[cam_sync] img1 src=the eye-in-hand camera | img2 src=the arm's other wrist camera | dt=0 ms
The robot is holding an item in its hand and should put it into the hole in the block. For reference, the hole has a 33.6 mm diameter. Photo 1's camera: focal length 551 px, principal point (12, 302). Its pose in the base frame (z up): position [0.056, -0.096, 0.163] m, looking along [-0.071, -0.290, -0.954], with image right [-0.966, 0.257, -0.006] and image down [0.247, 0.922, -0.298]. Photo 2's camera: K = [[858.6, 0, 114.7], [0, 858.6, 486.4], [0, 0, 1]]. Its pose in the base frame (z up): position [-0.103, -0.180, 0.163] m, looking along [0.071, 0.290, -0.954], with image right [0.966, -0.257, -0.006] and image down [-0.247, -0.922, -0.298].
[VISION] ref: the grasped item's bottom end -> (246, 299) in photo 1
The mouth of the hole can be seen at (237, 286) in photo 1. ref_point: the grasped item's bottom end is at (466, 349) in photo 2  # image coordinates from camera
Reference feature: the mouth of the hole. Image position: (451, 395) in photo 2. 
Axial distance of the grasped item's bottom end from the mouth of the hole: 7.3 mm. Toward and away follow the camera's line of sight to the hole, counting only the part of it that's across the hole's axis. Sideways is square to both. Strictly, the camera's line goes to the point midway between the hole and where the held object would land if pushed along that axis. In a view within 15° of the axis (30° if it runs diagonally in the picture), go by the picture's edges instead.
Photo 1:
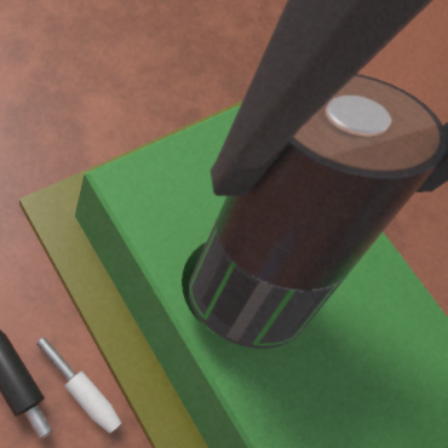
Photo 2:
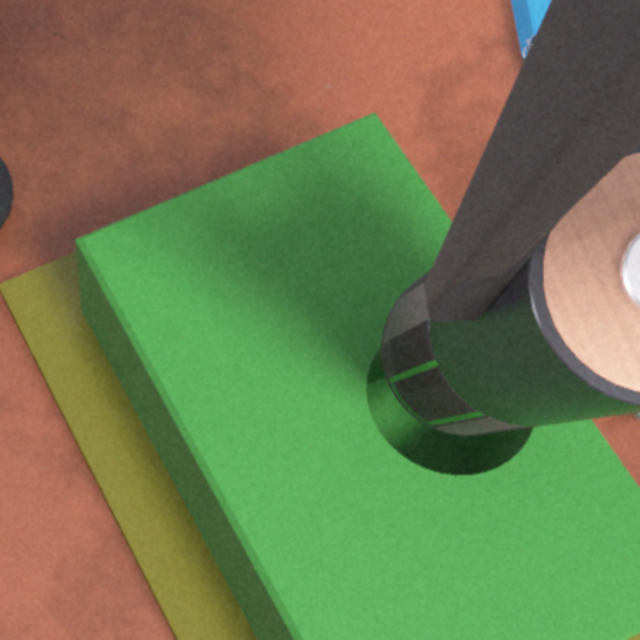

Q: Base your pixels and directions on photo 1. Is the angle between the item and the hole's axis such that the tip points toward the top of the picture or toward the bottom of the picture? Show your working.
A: Tip at (246, 299)
50 mm back along its center line: (329, 162)
If it were straight, that would be at (347, 222)
The difference has a component of 67.3 px toward the top of the picture
At about 4.45 px/mm, that's 67.3 / 4.45 = 15.1 mm
Its rear end leans asin(15.1 / 50) = 18° that way, so its tip points toward the bottom of the picture
Final answer: Down

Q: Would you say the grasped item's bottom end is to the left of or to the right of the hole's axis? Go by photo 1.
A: Left

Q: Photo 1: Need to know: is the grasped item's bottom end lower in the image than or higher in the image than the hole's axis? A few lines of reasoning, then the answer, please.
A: Tip at (246, 299), hole at (237, 286)
Gap along the axis ≈ 7.3 mm
Pushed straight in, it lands at (237, 306)
Its miss has a component of 20.1 px toward the bottom of the picture
Scale that way ≈ 3.2 px/mm
Offset = 20.1 / 3.2 = 6.3 mm
Final answer: Lower
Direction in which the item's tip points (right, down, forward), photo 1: [0.00, 0.57, 0.82]
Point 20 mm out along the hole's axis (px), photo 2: (493, 349)
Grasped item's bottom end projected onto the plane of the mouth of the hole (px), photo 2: (452, 366)

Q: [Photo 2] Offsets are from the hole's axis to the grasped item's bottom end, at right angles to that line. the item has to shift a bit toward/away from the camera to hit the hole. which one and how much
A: toward, 5.2 mm
